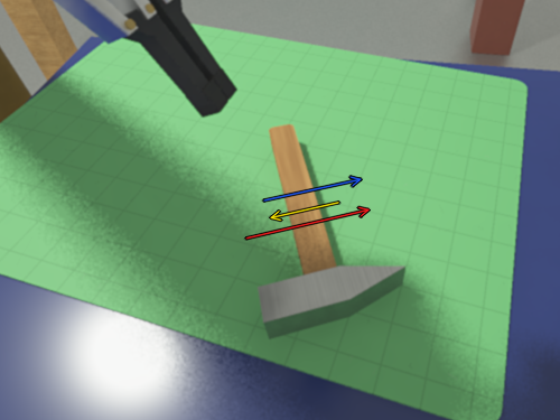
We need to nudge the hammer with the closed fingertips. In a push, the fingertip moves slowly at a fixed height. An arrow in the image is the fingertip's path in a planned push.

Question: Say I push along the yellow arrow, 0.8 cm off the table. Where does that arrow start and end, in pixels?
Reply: From (338, 202) to (271, 217)

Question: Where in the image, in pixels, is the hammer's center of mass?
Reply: (319, 286)

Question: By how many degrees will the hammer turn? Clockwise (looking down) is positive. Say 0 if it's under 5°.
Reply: -34
